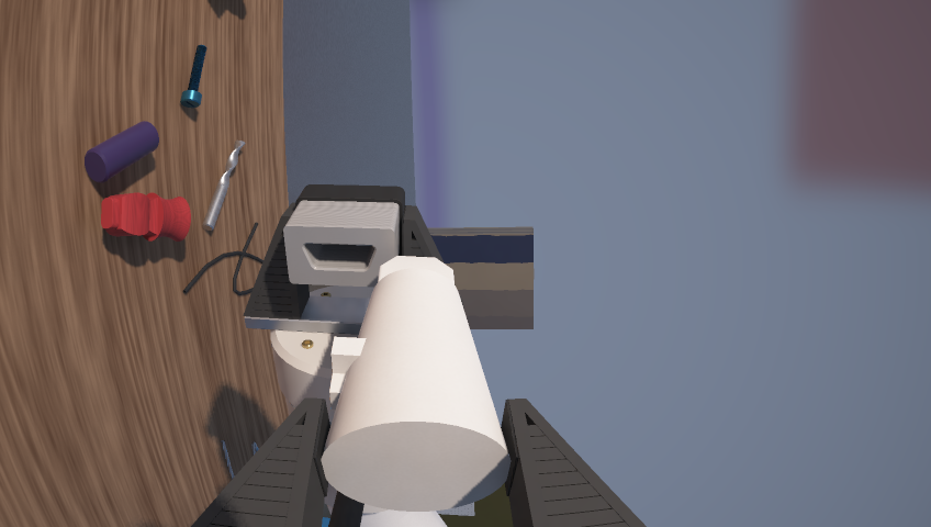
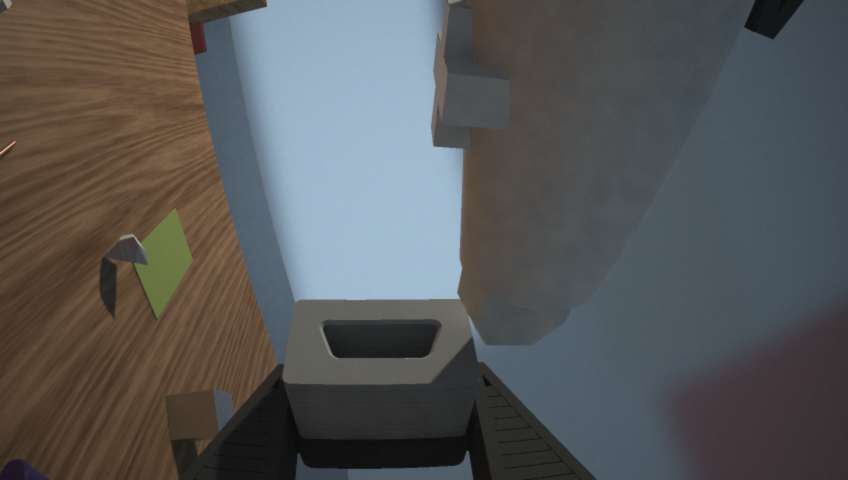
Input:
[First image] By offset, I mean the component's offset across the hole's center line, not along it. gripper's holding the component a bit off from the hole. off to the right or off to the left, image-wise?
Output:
to the right
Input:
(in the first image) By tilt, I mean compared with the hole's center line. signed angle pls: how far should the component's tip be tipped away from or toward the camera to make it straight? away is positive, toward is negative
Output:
+3°
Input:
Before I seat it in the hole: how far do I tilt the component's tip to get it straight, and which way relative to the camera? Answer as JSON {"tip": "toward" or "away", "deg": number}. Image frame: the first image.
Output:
{"tip": "away", "deg": 3}
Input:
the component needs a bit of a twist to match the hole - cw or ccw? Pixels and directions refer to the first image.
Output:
ccw
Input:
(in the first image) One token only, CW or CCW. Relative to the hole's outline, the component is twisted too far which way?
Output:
CW
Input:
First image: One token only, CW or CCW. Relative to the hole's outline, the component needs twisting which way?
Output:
CCW
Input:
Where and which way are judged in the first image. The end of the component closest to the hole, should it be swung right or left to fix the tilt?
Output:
It should be swung right.
